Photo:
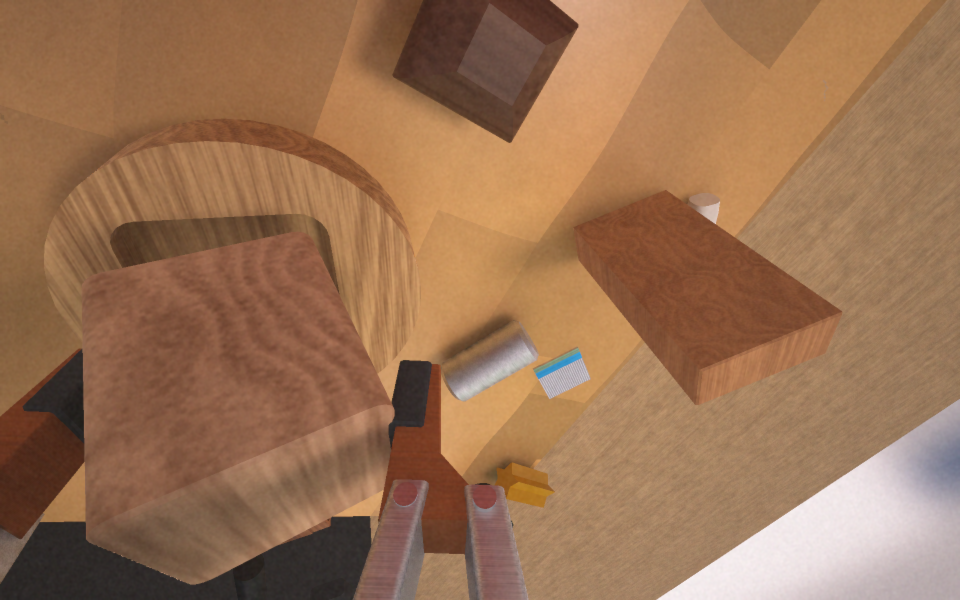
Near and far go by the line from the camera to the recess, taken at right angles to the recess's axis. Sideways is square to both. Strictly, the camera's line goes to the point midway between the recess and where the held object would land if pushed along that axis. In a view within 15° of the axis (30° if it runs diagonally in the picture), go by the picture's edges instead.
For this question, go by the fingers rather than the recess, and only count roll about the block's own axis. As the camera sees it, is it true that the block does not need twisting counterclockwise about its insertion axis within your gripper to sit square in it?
No
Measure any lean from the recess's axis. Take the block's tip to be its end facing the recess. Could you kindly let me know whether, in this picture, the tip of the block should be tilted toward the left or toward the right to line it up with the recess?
The tip should be tilted toward the right.
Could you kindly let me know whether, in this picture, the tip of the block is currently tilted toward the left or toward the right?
The tip is tilted toward the left.
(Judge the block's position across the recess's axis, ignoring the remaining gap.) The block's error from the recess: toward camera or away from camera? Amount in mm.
Toward camera, 5 mm.
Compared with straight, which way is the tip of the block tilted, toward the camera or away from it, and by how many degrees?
Toward the camera, 3.1°
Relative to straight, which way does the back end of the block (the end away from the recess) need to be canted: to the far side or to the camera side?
Camera side
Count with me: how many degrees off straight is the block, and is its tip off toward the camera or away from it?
3.1 degrees, toward the camera.
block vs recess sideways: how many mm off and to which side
2 mm, left
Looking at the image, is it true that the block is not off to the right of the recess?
Yes
